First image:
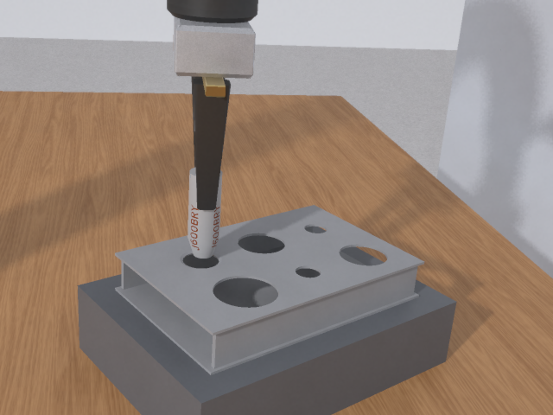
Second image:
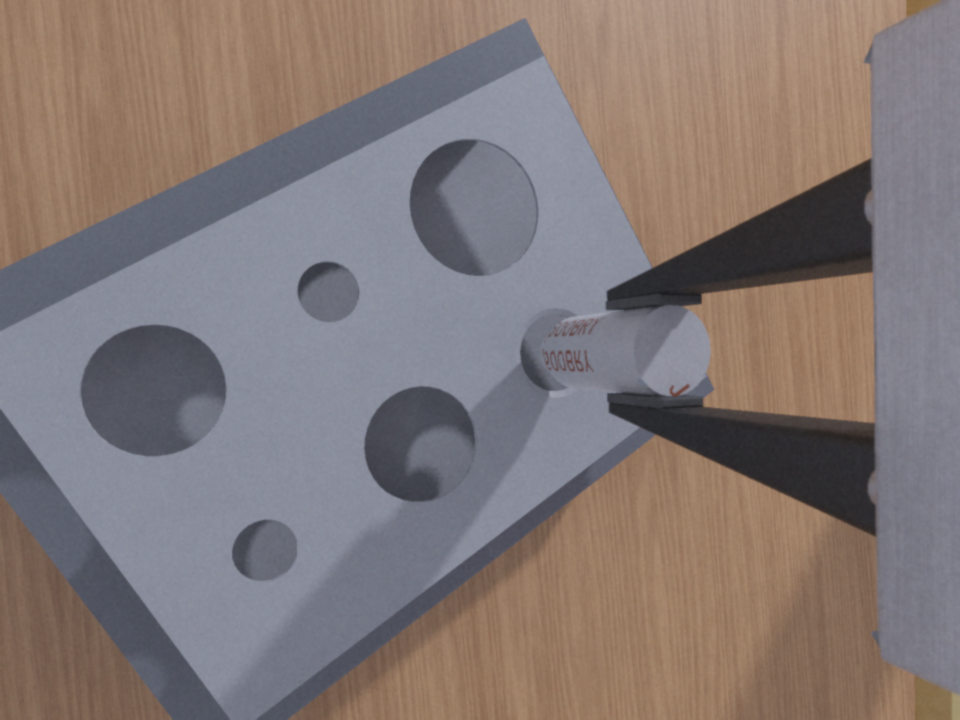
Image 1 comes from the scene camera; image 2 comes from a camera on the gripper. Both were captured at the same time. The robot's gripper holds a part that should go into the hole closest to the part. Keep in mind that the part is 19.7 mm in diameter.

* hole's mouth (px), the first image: (200, 259)
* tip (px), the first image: (202, 254)
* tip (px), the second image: (558, 353)
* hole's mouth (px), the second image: (556, 352)
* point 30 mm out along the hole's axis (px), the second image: (609, 351)
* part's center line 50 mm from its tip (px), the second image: (659, 350)
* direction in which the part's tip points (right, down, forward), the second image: [-0.36, 0.01, 0.93]
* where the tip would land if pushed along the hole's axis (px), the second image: (553, 353)
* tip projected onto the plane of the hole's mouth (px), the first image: (202, 259)
